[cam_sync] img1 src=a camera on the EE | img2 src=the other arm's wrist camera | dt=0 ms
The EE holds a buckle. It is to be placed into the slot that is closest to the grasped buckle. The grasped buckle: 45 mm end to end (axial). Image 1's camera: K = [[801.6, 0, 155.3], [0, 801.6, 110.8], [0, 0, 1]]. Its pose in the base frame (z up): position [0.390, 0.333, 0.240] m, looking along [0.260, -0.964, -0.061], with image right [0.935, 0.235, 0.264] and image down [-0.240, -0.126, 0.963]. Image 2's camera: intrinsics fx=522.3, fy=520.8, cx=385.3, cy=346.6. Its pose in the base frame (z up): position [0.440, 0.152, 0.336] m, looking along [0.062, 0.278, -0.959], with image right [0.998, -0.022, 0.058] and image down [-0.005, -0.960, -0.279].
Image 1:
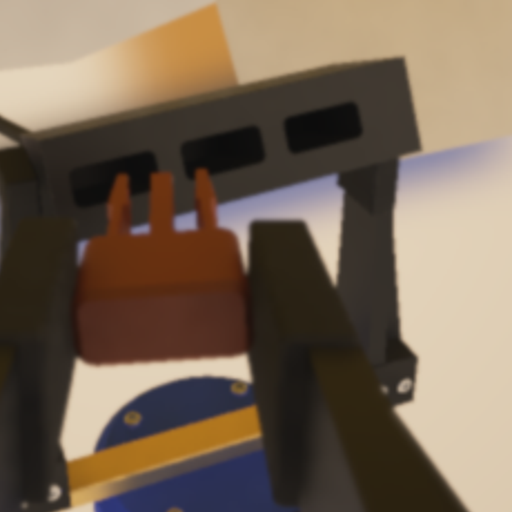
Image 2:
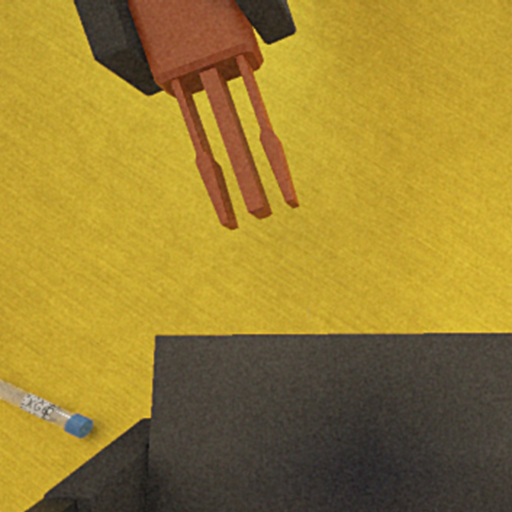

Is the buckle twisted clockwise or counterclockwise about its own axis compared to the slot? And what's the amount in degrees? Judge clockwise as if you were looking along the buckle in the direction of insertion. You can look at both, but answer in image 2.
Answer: clockwise, 6°
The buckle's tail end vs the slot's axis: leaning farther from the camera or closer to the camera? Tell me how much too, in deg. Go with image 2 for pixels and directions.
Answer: closer, 6°
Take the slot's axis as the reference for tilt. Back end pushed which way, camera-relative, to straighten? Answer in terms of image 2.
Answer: Away from the camera.
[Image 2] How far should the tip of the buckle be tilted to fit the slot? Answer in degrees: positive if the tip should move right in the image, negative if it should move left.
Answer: -20°
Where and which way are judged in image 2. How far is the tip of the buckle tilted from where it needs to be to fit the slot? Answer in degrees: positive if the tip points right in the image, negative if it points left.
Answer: +20°
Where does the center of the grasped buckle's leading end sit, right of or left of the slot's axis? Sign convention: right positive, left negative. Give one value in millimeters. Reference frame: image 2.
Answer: +2.2
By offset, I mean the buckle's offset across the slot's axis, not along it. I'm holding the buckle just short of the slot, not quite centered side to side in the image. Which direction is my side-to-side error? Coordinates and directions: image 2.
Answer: Rightward.
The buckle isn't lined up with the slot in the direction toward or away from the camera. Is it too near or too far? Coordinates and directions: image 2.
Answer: Too near
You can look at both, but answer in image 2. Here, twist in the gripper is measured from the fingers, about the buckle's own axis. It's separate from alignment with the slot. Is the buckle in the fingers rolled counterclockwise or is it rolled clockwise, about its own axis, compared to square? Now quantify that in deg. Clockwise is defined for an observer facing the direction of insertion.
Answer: counterclockwise, 5°
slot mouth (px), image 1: (115, 179)
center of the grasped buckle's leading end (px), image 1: (163, 190)
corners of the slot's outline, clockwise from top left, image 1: (67, 169), (154, 148), (162, 188), (76, 210)
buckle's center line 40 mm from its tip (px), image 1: (162, 307)
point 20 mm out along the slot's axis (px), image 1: (141, 189)
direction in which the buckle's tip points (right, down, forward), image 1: [0.01, -0.24, 0.97]
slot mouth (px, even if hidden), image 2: (246, 343)
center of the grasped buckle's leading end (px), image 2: (261, 215)
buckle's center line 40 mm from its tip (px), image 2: (191, 14)
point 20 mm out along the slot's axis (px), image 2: (249, 241)
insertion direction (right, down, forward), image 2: [0.01, 0.99, -0.15]
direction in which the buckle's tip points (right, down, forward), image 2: [0.32, 0.95, 0.04]
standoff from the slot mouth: 25.1 mm
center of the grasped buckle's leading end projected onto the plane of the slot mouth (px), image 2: (258, 343)
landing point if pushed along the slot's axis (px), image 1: (127, 177)
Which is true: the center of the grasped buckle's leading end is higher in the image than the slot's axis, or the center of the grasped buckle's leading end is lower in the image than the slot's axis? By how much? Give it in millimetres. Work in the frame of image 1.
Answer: higher, 0.2 mm
